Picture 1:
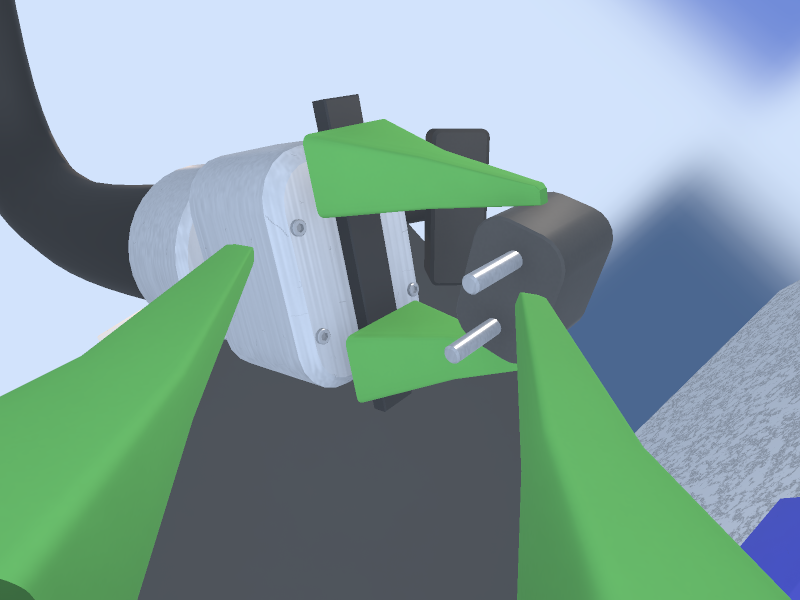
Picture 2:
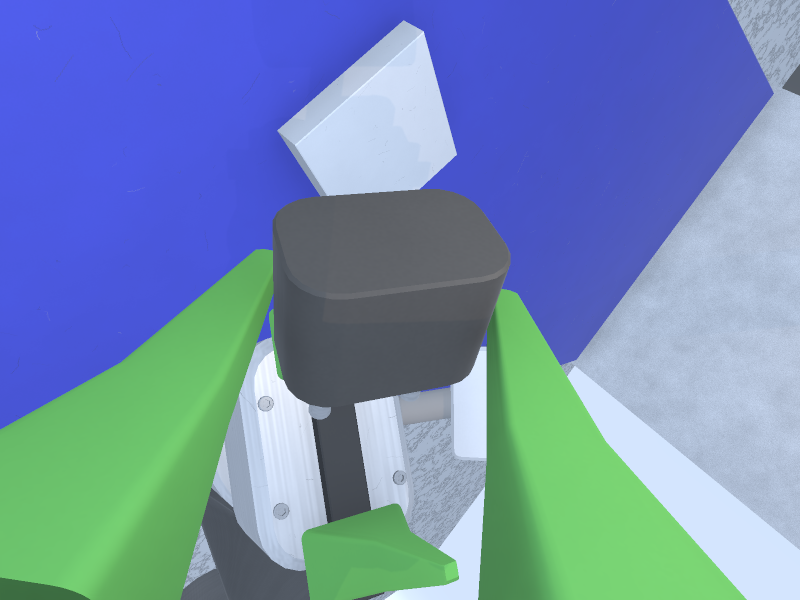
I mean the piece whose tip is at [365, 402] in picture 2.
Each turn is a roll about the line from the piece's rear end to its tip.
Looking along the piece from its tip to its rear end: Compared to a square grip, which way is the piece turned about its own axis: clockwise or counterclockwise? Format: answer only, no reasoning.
Clockwise

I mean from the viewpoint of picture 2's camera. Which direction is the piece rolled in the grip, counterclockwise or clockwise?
Counterclockwise
